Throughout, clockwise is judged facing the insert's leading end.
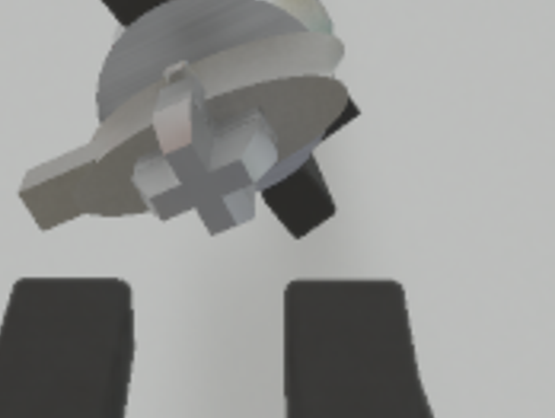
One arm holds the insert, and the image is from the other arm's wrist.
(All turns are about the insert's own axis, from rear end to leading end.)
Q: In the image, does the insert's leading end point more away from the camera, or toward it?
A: toward
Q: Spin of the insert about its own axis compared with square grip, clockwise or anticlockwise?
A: clockwise
